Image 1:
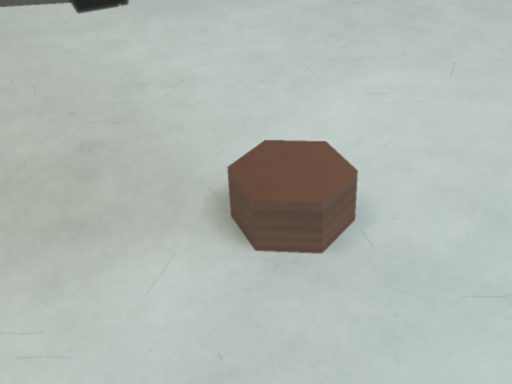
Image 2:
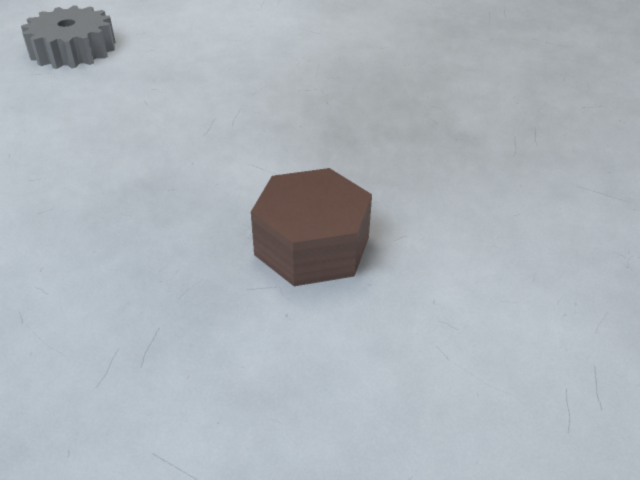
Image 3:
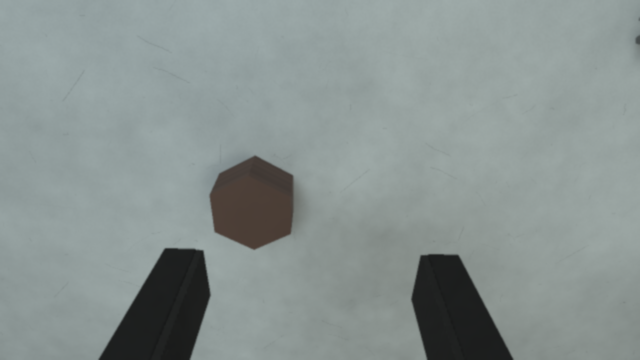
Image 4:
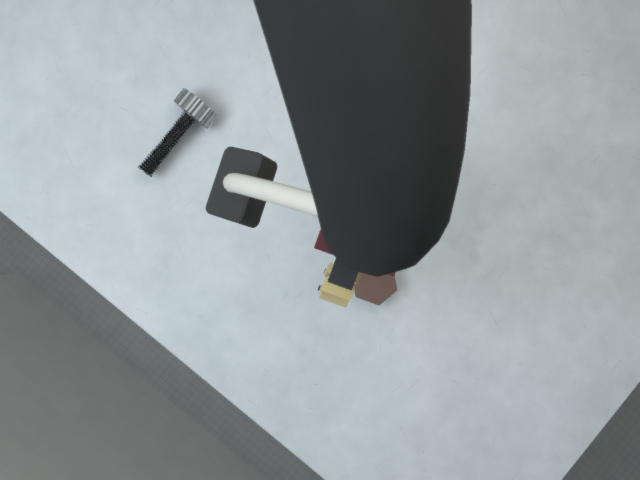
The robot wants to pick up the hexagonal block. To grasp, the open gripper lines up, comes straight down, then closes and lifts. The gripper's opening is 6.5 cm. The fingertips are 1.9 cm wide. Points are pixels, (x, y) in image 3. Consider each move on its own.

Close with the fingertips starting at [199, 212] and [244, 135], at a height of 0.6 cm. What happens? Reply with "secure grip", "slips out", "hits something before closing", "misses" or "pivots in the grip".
slips out

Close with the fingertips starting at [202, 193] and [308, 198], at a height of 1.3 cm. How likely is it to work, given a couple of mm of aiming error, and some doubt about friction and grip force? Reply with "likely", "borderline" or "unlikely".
likely

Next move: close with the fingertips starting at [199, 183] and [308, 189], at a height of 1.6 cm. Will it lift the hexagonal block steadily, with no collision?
Yes

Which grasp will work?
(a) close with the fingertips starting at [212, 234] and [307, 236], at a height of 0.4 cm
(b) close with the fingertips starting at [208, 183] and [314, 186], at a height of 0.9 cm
(b)

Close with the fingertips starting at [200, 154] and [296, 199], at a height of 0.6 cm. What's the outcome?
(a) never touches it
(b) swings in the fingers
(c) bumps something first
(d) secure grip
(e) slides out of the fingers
c

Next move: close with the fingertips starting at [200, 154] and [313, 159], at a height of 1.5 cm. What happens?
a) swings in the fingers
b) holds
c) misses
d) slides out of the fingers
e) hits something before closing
d

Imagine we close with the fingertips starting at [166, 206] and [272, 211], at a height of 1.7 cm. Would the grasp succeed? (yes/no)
no

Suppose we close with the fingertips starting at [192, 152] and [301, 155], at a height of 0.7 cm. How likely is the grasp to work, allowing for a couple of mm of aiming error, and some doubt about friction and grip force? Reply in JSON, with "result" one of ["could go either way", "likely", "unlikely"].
{"result": "unlikely"}

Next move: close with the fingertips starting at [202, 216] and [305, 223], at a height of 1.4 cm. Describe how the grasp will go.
It's held firmly, and lifts cleanly.

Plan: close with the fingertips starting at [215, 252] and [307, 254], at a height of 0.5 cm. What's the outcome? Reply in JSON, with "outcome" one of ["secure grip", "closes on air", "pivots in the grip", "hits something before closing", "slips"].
{"outcome": "closes on air"}

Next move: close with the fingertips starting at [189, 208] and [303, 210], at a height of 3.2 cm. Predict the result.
The fingers miss it, and close on air.
